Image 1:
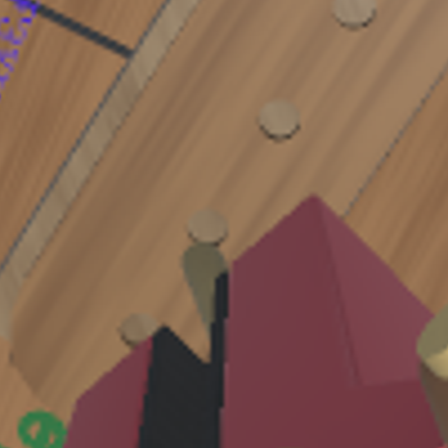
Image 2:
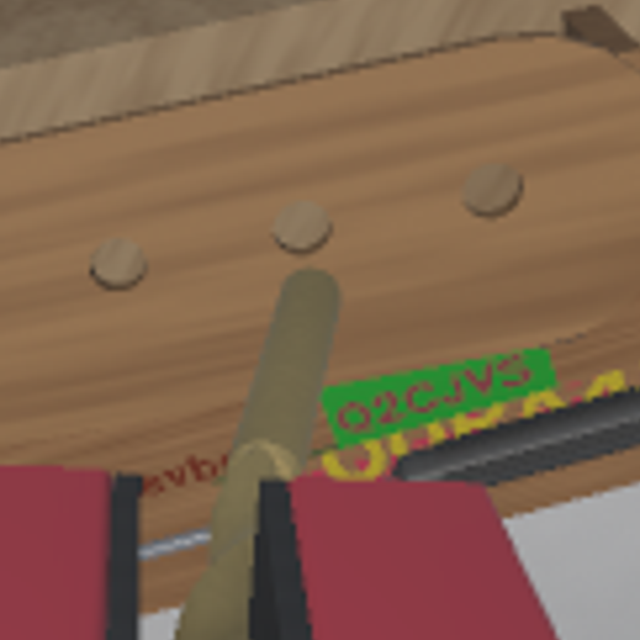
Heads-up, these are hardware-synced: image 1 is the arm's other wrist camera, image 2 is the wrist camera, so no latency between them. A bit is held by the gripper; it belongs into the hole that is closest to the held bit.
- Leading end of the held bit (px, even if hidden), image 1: [201, 261]
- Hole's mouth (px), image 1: [207, 228]
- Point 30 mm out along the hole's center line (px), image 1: [194, 340]
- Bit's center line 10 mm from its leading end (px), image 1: [212, 286]
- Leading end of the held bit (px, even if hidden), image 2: [311, 293]
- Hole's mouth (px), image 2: [302, 228]
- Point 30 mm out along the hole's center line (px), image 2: [346, 415]
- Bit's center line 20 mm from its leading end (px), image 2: [277, 421]
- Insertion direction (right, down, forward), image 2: [0.03, -0.42, 0.91]
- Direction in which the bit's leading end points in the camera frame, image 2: [0.23, -0.40, 0.89]
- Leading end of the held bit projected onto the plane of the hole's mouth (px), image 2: [298, 234]
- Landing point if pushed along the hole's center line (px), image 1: [206, 223]

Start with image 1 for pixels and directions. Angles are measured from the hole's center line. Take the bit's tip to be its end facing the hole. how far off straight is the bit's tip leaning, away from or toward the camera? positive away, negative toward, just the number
+8°

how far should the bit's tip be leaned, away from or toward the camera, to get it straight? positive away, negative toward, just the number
-8°

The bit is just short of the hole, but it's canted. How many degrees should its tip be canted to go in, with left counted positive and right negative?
-8°

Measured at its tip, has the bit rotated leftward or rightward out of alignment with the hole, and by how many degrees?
Leftward, 8°

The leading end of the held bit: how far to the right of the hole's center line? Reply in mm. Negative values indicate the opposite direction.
-0.2

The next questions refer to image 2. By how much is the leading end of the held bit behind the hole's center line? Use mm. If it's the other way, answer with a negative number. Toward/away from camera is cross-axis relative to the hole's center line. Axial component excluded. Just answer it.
0.4
